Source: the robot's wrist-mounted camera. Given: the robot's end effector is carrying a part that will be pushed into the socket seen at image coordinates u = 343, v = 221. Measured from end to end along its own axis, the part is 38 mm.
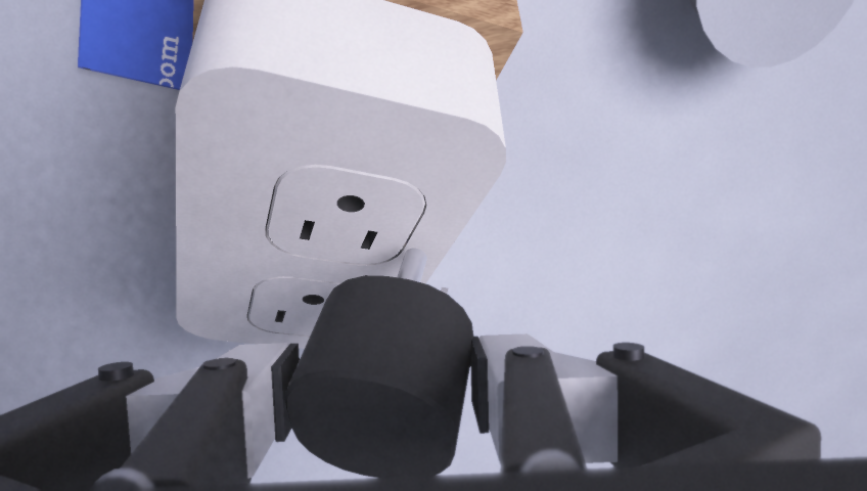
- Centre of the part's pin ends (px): [416, 275]
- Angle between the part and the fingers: 38°
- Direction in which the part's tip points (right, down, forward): [0.18, -0.65, 0.74]
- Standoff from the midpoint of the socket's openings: 4 mm
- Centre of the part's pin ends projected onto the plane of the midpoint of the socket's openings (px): [415, 259]
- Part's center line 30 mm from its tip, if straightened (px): [420, 414]
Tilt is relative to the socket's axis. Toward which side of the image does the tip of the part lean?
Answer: Right
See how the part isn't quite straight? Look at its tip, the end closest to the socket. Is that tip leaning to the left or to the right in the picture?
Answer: Right
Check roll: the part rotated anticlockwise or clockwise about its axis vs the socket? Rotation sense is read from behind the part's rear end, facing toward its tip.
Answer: Anticlockwise
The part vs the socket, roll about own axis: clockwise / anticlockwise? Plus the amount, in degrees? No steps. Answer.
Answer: Anticlockwise, 20°
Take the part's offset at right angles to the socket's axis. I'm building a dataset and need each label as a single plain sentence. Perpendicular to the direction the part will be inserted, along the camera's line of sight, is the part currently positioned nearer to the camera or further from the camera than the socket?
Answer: It is positioned further from the camera.
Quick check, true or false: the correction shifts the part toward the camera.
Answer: True
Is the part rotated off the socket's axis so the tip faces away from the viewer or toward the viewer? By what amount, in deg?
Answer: Away, 15°
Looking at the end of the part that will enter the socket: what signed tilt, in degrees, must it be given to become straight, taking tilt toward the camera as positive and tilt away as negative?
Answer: 15°
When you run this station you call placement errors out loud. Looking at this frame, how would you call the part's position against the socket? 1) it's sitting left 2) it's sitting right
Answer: 2
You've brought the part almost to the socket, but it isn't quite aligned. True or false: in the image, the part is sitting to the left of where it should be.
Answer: False
